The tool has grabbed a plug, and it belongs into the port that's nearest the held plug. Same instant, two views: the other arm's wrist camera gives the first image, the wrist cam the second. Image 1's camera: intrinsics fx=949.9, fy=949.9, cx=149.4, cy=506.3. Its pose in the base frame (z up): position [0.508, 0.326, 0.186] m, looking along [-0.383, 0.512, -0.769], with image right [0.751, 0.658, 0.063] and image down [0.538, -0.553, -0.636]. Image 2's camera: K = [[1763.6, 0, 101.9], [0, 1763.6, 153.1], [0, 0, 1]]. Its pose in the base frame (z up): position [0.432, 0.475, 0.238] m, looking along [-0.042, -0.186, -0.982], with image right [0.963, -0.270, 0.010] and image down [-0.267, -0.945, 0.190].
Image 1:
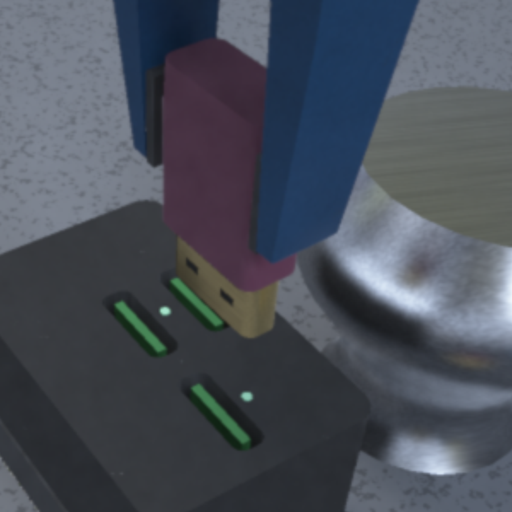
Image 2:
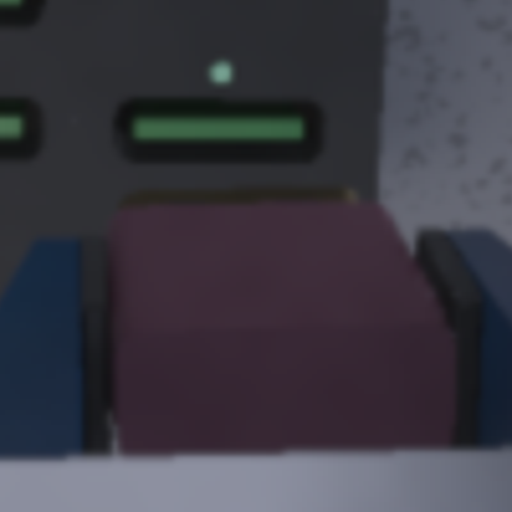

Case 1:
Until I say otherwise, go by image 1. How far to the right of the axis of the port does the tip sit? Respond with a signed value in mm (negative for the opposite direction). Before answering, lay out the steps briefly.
Tip at (223, 298), port at (220, 410)
Gap along the axis ≈ 28.1 mm
Pushed straight in, it lands at (215, 410)
Its miss has a component of 4.5 px to the left
Scale that way ≈ 5.16 px/mm
Offset = 4.5 / 5.16 = 0.9 mm
So: -0.9
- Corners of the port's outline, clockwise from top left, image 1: (173, 382), (203, 368), (269, 439), (238, 454)
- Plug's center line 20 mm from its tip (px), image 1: (230, 197)
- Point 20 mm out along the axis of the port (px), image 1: (226, 333)
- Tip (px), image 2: (238, 222)
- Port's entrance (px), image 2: (219, 131)
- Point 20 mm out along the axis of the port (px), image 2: (235, 187)
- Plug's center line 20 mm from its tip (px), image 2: (259, 301)
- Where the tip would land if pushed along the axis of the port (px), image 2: (216, 139)
